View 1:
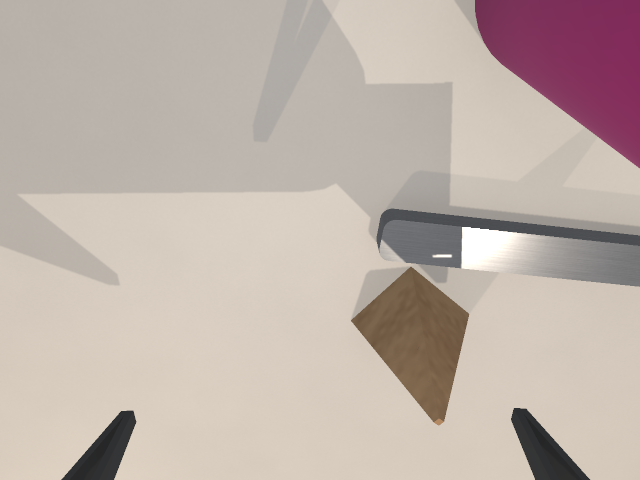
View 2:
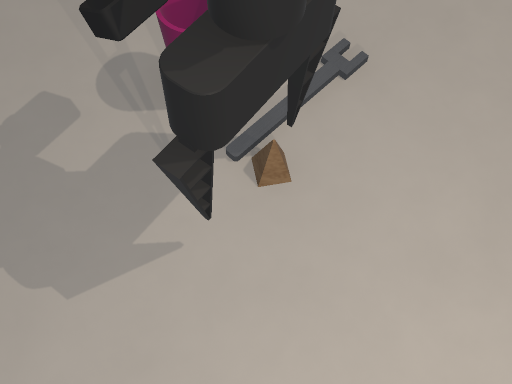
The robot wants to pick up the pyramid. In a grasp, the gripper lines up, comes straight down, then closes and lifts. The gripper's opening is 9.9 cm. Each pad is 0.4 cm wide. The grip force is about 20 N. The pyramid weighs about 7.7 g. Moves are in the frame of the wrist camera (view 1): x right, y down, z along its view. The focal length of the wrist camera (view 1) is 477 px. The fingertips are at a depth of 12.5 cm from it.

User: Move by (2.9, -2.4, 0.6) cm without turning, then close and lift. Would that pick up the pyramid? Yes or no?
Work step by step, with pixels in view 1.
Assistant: Open fingertips: (248, 320) and (609, 317)
Their height above the table: 2.6 cm
Way in: clear.
Between the pads: nothing. They close 0.7 cm to the side of it.
Answer: No

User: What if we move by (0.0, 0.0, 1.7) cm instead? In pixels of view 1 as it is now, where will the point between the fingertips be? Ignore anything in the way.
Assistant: (322, 393)

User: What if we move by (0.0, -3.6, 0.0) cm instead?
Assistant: (323, 278)

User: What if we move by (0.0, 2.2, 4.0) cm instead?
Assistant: (322, 437)
